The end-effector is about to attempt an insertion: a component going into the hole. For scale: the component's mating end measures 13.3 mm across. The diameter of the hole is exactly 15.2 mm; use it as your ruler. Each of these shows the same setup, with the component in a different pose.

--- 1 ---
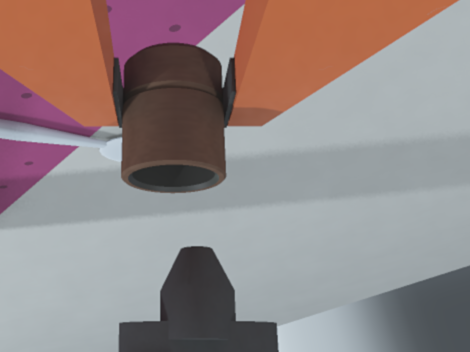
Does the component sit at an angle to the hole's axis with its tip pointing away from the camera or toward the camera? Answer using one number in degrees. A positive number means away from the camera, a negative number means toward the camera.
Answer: 0
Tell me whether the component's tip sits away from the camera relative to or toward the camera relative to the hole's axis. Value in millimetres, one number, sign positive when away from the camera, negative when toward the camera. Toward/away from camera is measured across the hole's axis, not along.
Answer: +5
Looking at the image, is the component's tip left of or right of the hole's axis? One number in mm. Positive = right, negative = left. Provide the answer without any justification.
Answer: +4
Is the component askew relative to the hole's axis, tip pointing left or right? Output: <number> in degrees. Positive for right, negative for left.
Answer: 0
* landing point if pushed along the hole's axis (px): x=195, y=187
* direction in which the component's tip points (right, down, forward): [0.00, -0.92, 0.39]

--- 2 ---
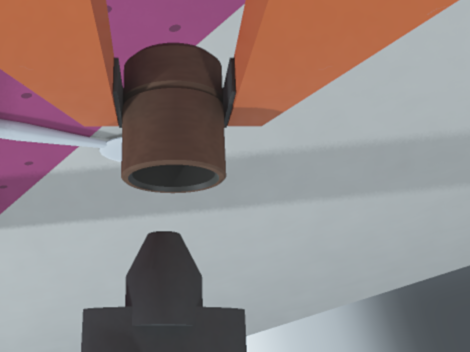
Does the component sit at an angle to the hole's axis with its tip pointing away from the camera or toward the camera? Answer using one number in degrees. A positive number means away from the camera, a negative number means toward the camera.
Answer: 0
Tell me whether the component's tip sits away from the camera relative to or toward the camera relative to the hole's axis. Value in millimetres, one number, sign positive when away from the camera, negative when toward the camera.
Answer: +1
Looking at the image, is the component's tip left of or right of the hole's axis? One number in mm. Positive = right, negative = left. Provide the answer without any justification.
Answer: -2
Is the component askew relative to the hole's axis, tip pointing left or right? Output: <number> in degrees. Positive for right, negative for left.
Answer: 0
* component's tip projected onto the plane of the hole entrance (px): x=163, y=181
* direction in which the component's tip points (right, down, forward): [0.00, -0.92, 0.40]
